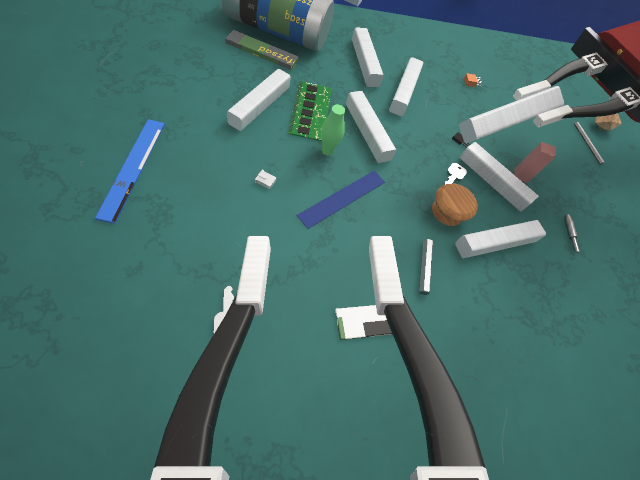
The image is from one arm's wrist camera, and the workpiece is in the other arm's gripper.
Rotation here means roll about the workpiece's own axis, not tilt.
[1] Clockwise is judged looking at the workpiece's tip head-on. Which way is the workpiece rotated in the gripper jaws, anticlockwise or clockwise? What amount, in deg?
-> clockwise, 28.2 deg

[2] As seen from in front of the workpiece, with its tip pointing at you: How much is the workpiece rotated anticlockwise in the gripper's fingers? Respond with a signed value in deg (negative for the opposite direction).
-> -28.2
